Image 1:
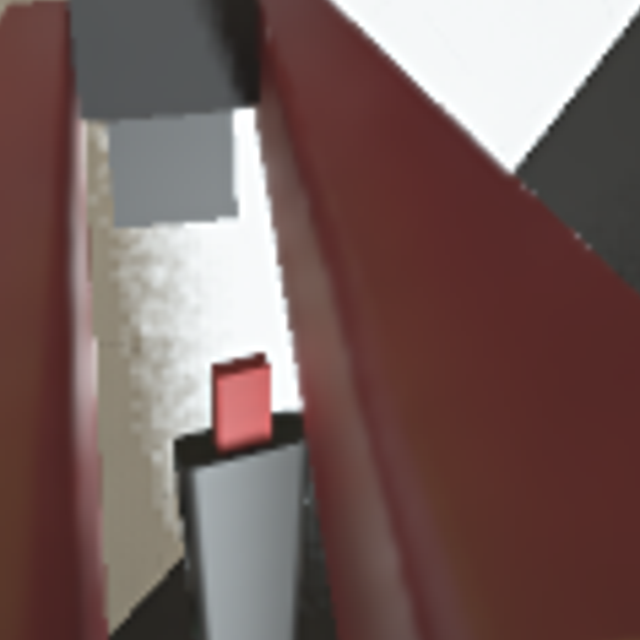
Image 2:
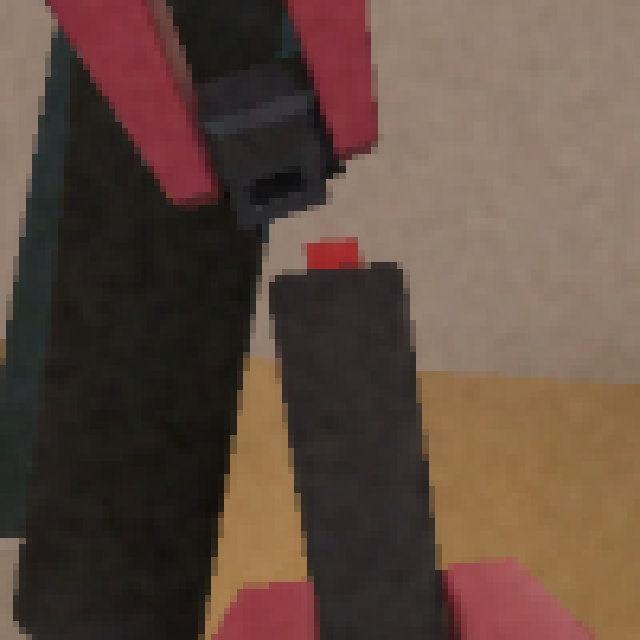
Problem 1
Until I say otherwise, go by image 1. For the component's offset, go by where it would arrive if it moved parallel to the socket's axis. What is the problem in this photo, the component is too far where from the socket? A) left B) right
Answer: B
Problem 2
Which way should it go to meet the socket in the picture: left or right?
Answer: Left
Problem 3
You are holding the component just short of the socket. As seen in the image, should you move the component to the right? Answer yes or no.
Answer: No
